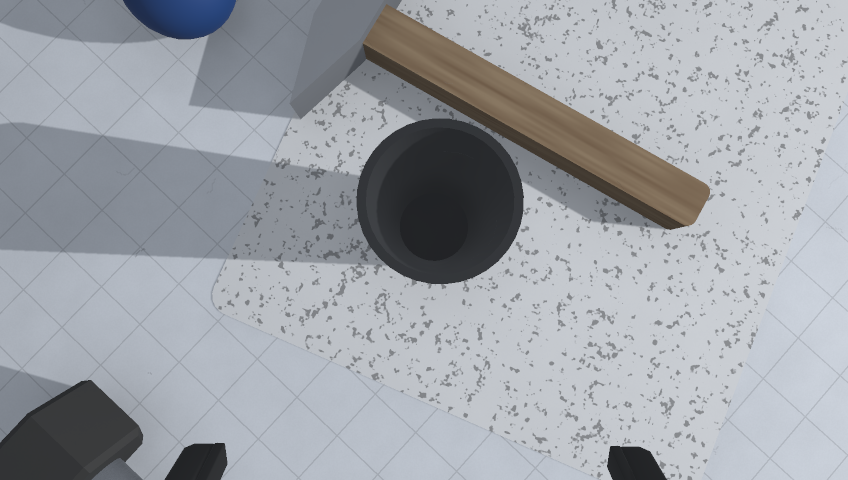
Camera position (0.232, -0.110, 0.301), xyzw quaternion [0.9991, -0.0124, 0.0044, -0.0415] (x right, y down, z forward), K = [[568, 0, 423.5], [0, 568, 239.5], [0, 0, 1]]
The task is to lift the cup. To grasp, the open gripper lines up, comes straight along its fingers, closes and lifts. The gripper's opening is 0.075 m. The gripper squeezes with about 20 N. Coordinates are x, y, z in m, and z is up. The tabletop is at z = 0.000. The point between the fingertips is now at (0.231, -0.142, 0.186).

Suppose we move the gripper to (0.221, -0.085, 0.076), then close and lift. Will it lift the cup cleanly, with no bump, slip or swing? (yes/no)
no
